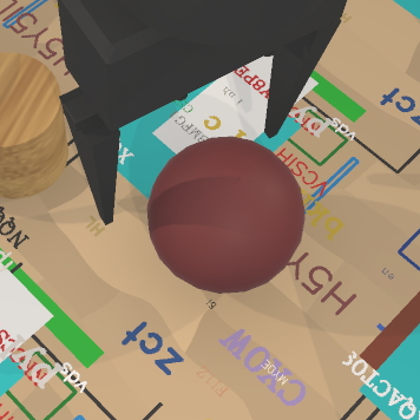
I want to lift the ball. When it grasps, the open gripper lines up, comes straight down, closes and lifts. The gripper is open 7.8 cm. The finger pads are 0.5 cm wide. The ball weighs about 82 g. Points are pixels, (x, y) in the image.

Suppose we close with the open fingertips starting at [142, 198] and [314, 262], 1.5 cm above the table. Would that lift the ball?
Yes.
